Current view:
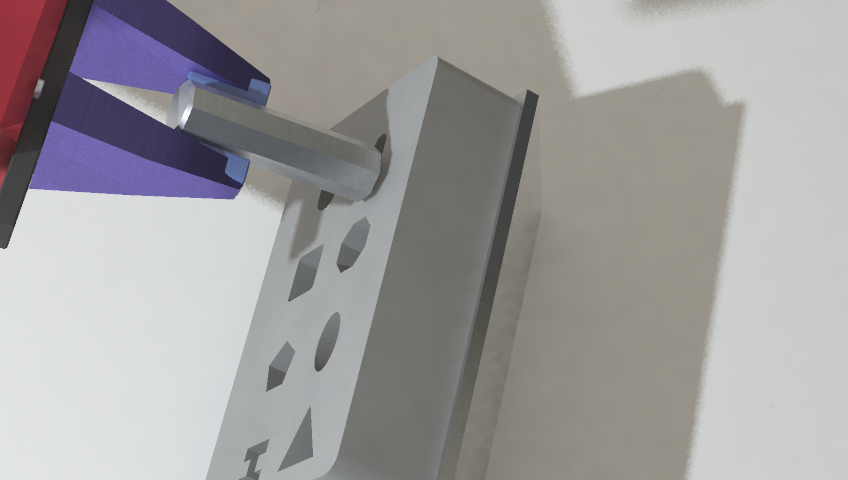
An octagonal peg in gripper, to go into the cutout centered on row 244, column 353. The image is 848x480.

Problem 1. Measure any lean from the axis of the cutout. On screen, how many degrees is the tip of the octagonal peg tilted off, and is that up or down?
7°, up
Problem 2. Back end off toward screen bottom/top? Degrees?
Toward screen bottom, 7°
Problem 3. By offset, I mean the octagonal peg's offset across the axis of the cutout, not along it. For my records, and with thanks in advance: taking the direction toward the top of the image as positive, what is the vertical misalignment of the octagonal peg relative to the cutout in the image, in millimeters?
+18.4 mm
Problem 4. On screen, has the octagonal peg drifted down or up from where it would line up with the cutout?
Up
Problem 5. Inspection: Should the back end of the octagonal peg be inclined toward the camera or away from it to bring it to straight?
The back end should be inclined 5° away from the camera.
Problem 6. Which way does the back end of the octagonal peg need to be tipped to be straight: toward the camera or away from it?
The back end needs to be tipped away from the camera.
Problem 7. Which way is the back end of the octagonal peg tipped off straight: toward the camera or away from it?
The back end is tipped toward the camera.
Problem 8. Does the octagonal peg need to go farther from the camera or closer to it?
Closer to the camera, by 7.0 mm.
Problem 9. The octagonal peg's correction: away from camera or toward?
Toward the camera.
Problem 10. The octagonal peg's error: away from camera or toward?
Away from the camera.
